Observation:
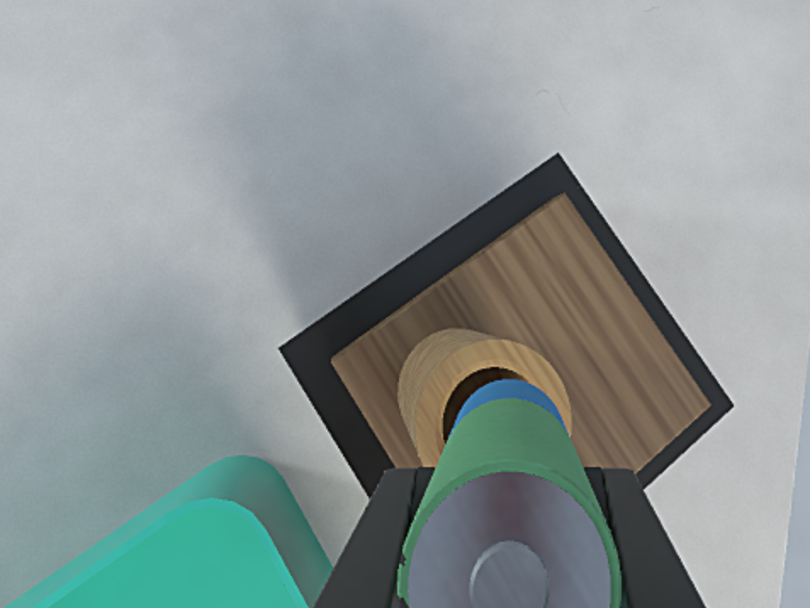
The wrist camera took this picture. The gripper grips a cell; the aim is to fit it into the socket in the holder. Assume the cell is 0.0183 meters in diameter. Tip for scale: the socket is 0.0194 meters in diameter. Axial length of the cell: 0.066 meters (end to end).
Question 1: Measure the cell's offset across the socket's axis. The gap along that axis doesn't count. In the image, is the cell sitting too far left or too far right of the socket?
Left
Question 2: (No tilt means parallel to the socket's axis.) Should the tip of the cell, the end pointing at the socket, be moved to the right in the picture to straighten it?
No
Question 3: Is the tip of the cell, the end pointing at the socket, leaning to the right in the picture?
Yes
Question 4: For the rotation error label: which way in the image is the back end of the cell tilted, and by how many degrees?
Left, 11°
